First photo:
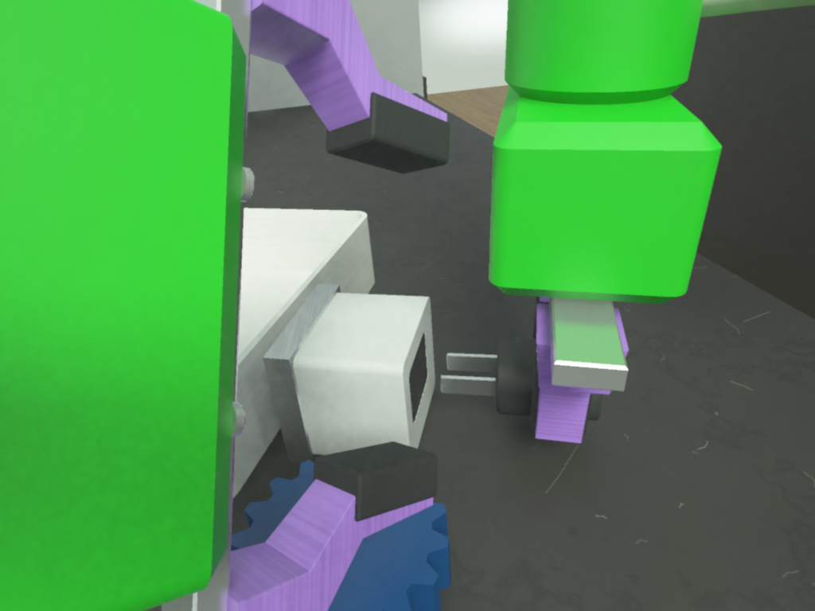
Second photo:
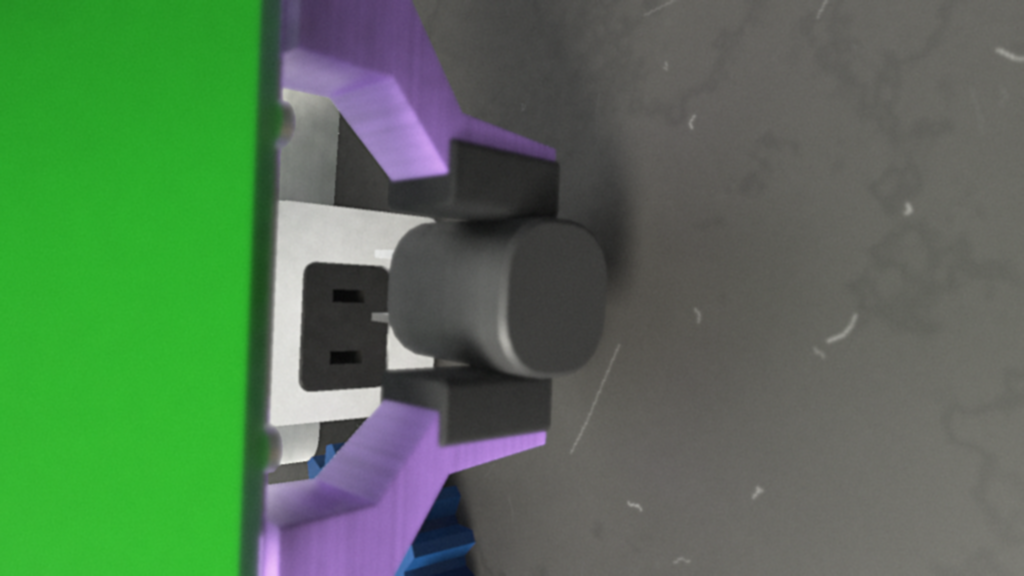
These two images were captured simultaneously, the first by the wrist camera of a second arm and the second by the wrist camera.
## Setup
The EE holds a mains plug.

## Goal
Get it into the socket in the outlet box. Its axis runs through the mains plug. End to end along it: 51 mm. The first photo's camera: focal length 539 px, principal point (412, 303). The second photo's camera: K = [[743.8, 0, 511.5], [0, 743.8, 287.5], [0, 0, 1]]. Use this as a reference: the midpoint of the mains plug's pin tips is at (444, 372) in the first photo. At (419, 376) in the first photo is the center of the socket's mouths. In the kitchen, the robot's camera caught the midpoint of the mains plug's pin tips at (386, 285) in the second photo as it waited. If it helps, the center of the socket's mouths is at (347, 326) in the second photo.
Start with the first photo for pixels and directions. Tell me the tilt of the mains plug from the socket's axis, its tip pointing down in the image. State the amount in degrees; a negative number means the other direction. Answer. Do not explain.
1.3

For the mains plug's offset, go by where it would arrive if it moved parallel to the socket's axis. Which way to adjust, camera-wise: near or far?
Near.

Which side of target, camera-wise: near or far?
Far.

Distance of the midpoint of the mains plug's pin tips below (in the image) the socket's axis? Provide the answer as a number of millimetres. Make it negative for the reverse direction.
-1.9

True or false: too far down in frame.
False

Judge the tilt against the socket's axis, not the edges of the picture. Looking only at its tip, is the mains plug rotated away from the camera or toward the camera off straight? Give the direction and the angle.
Away from the camera, 2.1°

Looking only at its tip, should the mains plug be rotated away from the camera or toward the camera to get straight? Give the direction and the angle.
Toward the camera, 2.1°

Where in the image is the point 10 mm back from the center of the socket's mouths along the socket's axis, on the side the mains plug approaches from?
(449, 378)

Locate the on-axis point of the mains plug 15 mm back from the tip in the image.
(487, 374)

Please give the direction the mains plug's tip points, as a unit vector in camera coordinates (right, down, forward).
[-0.97, -0.02, 0.25]

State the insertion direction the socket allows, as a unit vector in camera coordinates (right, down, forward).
[-0.98, -0.04, 0.21]

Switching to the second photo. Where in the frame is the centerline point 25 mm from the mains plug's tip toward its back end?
(458, 291)

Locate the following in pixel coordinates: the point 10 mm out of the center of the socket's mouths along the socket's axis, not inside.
(373, 330)

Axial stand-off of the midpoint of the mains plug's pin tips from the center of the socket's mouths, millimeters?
6.6 mm

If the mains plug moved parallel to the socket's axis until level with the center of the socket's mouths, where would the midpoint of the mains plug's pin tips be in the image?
(368, 284)

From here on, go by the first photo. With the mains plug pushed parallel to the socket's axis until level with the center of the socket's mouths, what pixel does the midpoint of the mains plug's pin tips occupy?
(425, 371)

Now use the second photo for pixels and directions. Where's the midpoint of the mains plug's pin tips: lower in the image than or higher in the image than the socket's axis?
higher

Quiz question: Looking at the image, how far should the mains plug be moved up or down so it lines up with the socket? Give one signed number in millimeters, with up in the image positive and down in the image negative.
-9.1 mm
